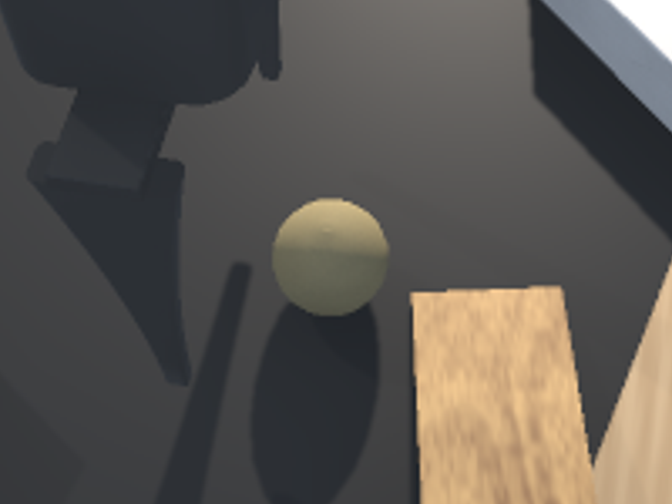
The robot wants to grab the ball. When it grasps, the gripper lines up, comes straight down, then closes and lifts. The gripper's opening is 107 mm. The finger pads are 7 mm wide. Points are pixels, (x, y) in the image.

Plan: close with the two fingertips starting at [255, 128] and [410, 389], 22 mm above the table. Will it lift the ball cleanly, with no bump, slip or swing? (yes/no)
yes
